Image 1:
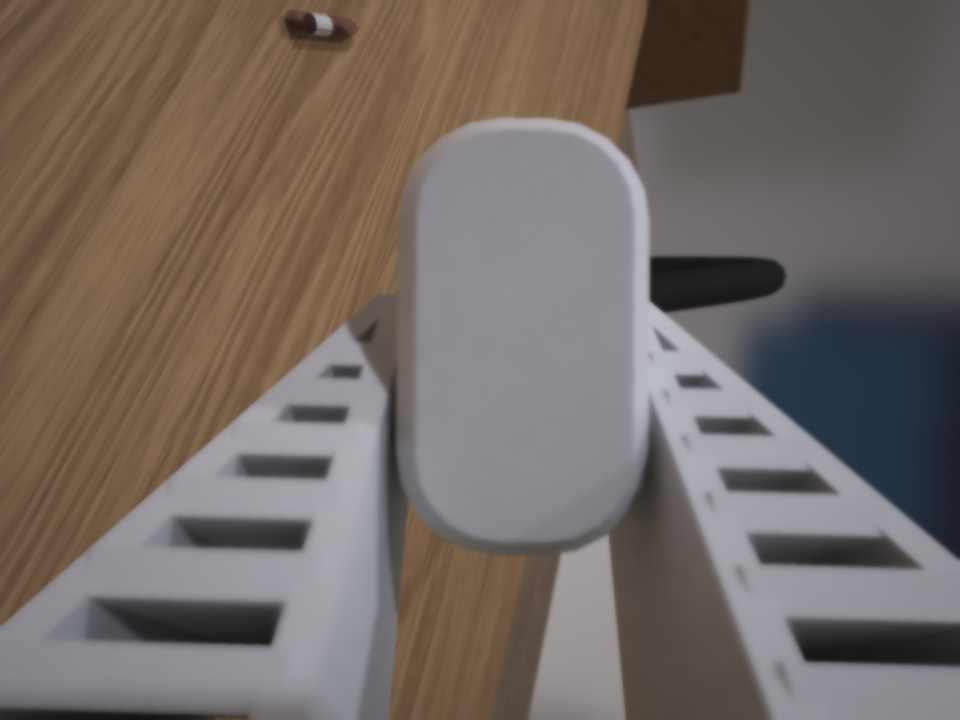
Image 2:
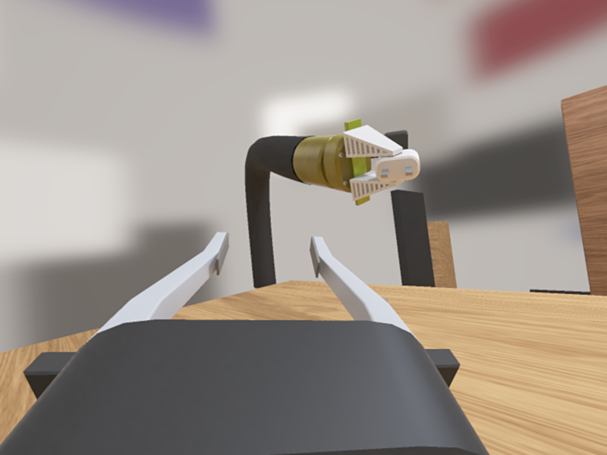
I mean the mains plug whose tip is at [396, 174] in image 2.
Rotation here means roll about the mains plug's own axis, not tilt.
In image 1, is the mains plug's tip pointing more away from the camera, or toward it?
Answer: away
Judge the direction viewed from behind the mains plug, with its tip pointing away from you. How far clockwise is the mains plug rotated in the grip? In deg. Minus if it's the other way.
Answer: -1.3
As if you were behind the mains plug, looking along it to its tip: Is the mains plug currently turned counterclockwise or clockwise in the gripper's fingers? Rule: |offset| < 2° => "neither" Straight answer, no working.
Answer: neither
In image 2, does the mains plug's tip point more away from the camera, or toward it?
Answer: toward
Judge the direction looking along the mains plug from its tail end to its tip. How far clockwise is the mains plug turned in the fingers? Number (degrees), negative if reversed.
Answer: -1.3
